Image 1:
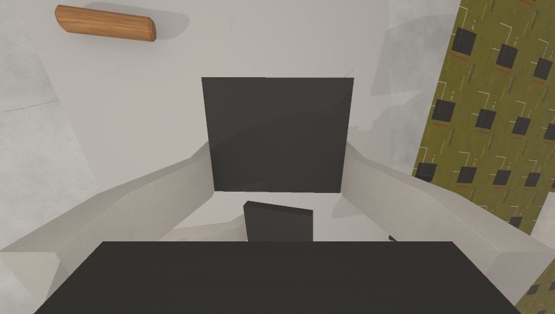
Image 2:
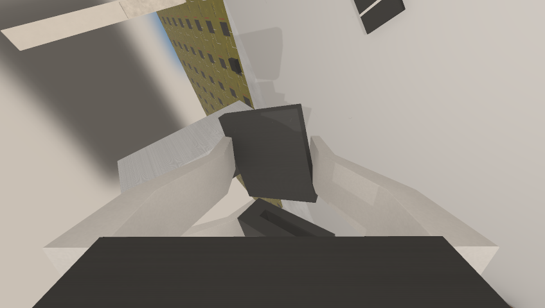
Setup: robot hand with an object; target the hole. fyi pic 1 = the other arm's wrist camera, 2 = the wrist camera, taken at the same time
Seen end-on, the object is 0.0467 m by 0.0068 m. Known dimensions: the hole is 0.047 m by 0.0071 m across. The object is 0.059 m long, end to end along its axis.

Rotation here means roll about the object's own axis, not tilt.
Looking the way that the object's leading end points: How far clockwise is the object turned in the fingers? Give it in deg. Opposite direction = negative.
23
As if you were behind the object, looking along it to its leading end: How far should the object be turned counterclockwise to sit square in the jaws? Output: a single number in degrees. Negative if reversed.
23
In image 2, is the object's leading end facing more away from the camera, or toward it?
Away
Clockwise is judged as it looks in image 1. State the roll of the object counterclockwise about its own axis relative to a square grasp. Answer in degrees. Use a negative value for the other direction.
23
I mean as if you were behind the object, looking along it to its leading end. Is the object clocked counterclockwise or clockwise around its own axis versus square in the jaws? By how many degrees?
23 degrees clockwise
